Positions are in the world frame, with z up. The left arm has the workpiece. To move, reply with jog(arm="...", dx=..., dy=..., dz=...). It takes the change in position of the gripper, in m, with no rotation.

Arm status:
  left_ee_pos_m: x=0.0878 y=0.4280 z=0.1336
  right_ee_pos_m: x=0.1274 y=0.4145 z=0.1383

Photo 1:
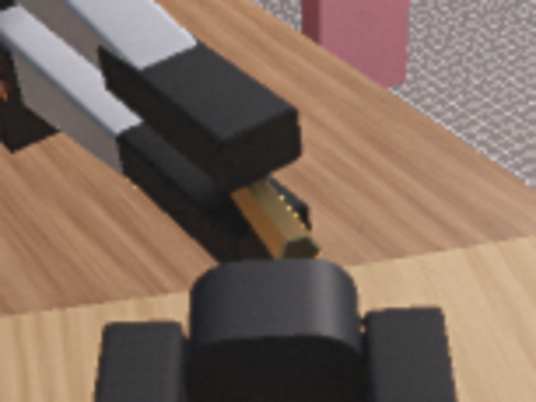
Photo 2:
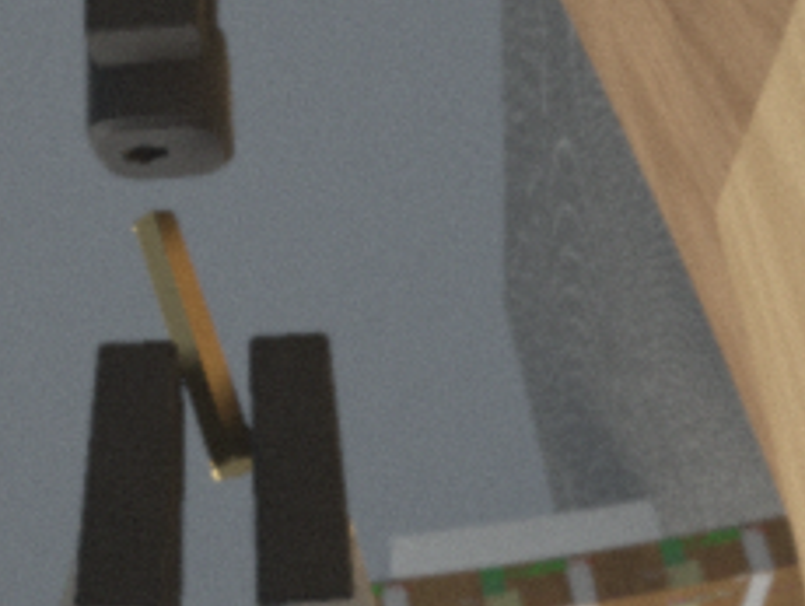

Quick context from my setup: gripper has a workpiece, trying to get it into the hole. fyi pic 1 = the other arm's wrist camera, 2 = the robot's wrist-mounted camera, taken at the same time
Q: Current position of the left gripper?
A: x=0.0878 y=0.4280 z=0.1336
